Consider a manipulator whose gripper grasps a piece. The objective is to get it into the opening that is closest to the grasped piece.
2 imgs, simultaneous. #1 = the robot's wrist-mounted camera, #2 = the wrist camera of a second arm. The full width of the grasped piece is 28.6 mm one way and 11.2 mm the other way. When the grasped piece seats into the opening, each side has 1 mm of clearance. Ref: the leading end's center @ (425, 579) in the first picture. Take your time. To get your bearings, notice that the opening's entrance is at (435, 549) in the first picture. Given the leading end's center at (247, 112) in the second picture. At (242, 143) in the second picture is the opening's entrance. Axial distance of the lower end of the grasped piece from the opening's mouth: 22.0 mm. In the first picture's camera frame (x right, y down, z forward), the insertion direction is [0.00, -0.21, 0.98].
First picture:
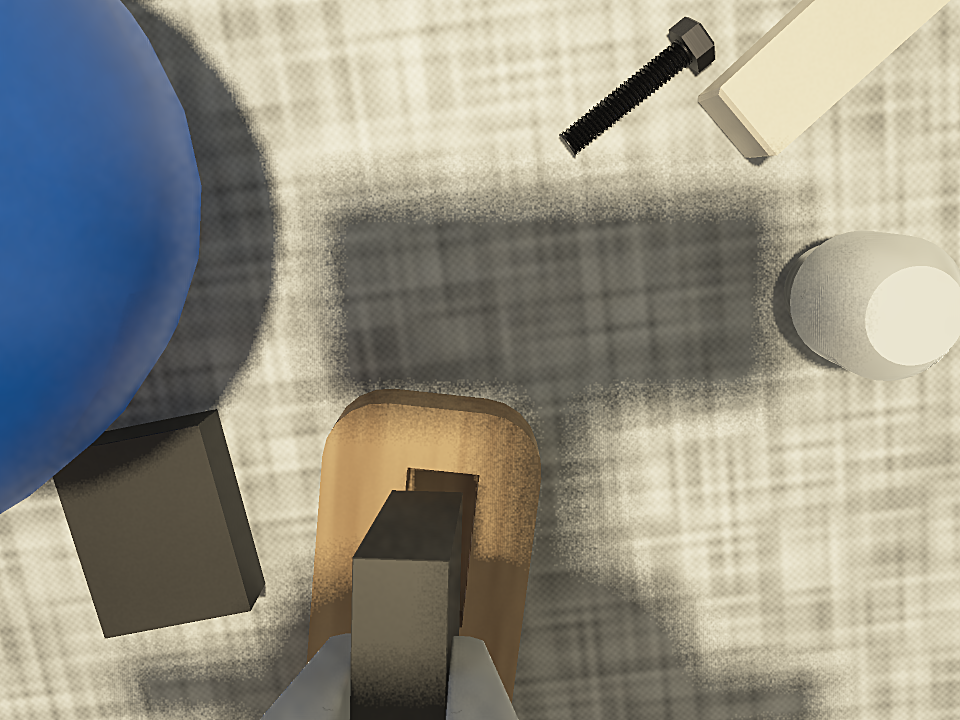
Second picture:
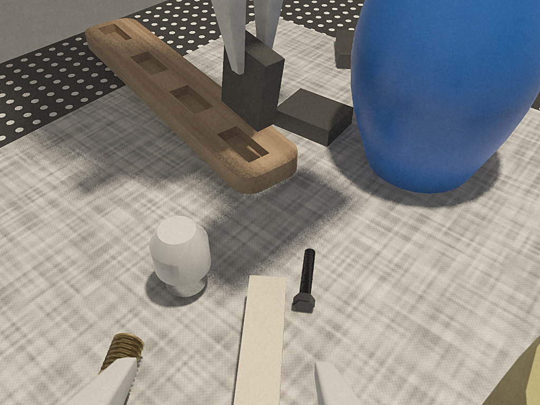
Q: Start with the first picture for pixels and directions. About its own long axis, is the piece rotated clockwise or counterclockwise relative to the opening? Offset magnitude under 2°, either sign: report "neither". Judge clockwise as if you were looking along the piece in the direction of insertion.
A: counterclockwise

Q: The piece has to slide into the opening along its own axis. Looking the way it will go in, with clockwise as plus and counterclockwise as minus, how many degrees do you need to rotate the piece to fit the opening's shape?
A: +5°

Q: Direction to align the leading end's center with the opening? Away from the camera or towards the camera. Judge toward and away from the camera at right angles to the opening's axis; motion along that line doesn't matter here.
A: away

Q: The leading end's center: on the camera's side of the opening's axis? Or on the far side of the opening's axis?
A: camera's side

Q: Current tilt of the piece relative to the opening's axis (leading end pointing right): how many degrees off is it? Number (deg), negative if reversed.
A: +2

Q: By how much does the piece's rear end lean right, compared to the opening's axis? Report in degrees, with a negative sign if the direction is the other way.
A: -2

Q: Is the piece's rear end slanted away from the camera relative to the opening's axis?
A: no
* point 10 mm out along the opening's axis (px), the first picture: (432, 573)
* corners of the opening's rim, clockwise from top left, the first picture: (407, 467), (479, 474), (461, 627), (392, 620)
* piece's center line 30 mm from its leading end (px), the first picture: (405, 655)
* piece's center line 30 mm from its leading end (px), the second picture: (252, 60)
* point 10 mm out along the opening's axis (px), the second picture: (241, 128)
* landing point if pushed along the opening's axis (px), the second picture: (248, 147)
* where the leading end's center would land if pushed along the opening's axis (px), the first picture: (433, 525)
